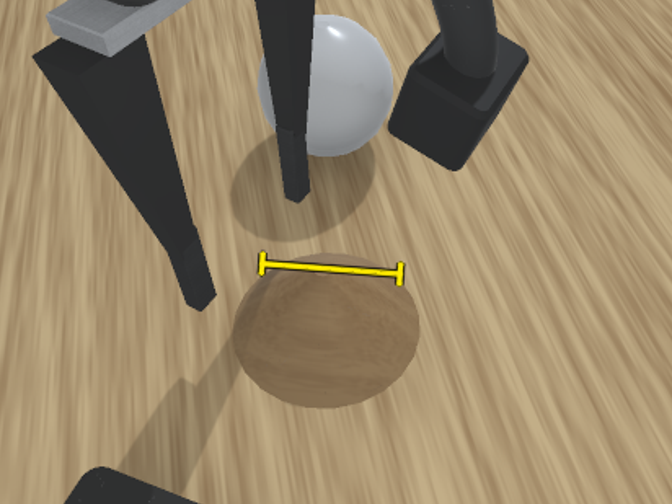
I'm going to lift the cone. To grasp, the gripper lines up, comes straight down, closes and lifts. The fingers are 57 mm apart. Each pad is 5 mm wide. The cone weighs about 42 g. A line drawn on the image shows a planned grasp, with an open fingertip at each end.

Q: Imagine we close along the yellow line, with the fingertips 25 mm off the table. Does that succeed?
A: No.
